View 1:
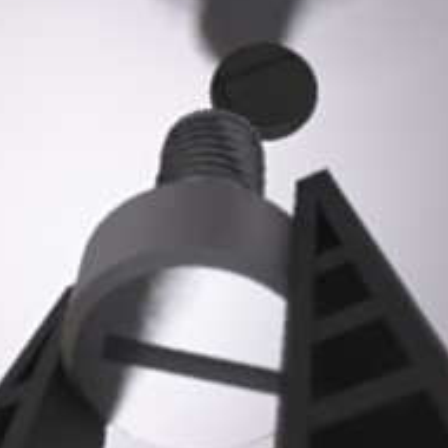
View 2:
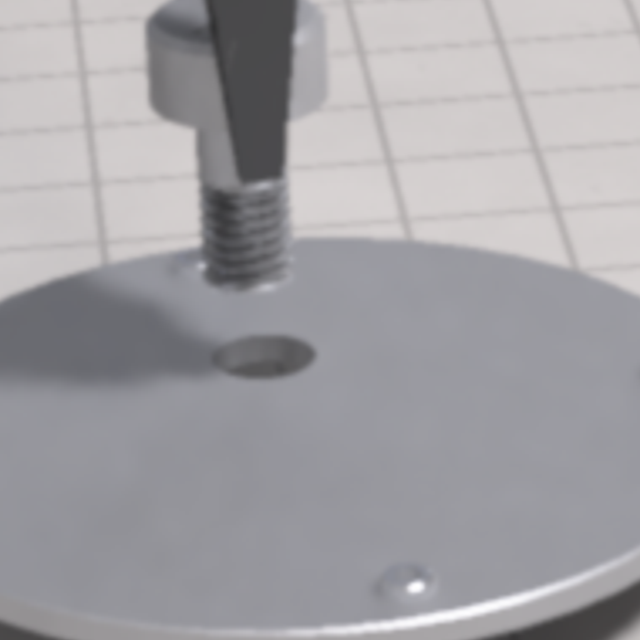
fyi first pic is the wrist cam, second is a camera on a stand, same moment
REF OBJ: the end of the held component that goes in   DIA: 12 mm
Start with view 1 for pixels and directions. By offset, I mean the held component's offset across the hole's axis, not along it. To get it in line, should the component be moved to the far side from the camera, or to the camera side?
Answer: To the camera side, 0.7 mm.
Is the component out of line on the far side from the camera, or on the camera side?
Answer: On the far side from the camera, 0.7 mm.
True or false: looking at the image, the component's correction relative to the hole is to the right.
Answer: True
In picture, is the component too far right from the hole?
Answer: No
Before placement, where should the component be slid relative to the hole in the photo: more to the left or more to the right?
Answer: It should be slid more to the right.
